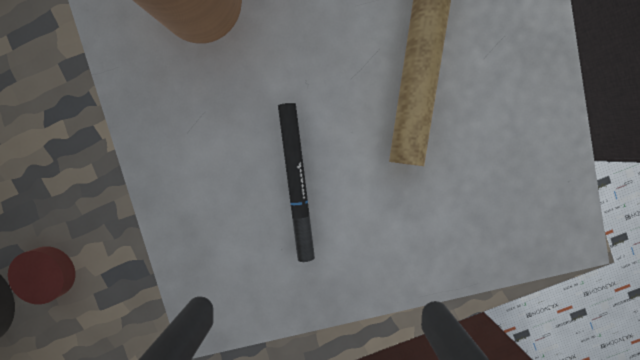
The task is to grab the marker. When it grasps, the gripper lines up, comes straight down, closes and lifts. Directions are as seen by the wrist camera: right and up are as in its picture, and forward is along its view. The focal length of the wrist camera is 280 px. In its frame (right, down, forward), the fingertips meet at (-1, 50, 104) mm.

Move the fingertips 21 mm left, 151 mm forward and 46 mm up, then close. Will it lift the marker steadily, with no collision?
Yes.
